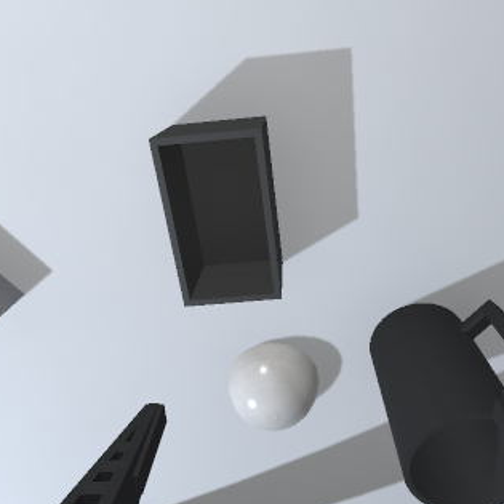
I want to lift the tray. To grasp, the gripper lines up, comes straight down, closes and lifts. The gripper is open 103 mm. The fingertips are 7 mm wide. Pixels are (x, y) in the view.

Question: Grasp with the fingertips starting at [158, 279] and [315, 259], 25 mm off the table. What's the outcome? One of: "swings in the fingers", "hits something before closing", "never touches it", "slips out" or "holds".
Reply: holds
